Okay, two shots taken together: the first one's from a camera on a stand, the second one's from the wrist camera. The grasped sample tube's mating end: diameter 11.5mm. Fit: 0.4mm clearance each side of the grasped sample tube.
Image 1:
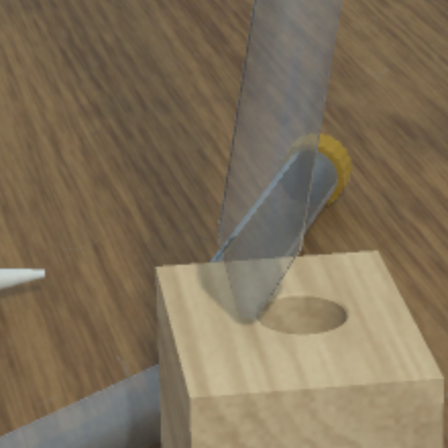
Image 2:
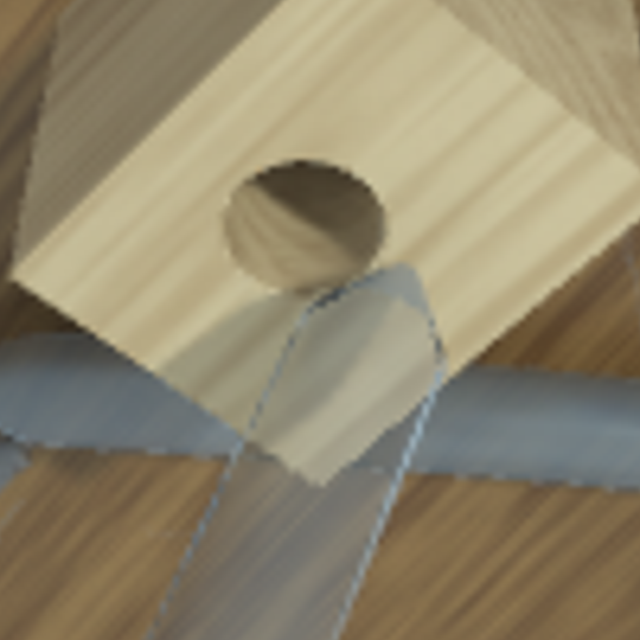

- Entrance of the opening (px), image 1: [301, 313]
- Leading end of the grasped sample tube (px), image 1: [247, 315]
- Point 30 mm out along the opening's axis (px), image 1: [300, 108]
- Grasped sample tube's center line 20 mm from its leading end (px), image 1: [270, 172]
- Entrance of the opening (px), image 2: [304, 230]
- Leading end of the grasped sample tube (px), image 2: [403, 278]
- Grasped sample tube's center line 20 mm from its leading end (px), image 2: [335, 428]
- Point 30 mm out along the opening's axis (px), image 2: [297, 474]
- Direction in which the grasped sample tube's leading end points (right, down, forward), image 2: [0.25, -0.73, 0.64]
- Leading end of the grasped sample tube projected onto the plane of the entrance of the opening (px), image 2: [402, 266]
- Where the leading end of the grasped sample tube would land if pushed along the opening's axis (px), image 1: [247, 325]

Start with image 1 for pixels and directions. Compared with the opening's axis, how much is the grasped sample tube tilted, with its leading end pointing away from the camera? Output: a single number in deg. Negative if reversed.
-11

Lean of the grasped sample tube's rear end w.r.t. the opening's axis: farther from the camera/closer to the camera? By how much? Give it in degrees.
11 degrees farther

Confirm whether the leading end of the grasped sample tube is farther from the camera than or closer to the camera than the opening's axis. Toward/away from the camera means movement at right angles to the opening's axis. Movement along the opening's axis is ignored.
Closer

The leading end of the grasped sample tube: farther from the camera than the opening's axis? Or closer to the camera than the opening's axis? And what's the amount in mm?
3.9 mm closer

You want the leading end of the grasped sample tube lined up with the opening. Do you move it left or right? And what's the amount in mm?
7.4 mm right

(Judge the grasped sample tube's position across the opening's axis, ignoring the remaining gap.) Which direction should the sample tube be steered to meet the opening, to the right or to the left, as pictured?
It should be steered to the right.

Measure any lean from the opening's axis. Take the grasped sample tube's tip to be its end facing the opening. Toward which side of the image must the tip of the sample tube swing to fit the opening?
Right

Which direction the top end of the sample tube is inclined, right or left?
It is inclined to the right.

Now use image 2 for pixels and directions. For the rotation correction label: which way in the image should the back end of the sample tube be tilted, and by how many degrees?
Right, 15°

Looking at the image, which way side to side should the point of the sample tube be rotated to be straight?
Left
